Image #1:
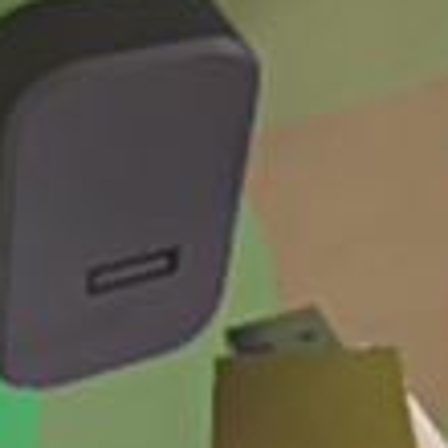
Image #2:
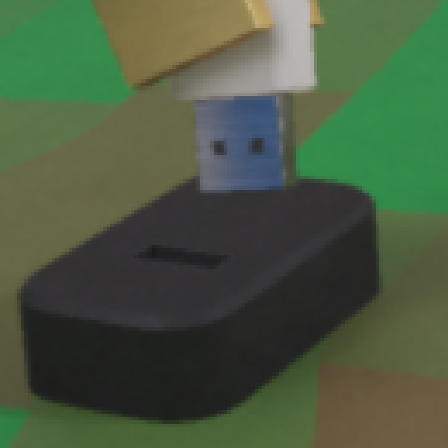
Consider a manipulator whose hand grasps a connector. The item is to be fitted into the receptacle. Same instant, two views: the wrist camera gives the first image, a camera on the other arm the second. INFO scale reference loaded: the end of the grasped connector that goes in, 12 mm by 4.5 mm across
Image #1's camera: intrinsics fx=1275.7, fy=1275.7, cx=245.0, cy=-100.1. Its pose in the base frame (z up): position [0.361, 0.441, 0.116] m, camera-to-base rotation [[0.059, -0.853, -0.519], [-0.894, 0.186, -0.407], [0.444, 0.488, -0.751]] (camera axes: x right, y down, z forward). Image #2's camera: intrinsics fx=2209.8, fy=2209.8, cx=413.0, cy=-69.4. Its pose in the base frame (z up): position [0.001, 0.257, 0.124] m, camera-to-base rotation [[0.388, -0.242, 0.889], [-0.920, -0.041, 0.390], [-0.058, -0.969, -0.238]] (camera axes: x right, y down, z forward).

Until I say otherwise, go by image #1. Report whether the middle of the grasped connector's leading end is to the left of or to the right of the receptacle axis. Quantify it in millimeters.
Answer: right, 10.7 mm
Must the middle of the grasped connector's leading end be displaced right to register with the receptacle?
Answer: no
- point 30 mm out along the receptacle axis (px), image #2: (162, 40)
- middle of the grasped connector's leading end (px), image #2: (249, 190)
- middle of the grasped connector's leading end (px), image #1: (270, 330)
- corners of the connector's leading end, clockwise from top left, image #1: (222, 327), (315, 302), (317, 333), (225, 359)
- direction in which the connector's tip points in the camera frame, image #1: [-0.33, -0.27, 0.91]
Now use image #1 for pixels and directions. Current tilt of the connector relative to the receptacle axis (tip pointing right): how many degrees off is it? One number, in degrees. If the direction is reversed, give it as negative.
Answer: 1
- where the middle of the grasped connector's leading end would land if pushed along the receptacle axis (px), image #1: (227, 261)
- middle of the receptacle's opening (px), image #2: (181, 257)
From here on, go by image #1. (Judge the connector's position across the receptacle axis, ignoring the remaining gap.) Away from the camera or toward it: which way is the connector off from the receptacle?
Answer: away
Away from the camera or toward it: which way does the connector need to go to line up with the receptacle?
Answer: toward
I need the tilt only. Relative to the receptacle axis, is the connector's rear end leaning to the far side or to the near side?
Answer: near side
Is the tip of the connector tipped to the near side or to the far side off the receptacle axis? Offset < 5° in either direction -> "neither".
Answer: far side
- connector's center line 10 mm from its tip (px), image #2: (243, 111)
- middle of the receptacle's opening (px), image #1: (134, 270)
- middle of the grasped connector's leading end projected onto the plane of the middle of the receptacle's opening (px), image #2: (256, 278)
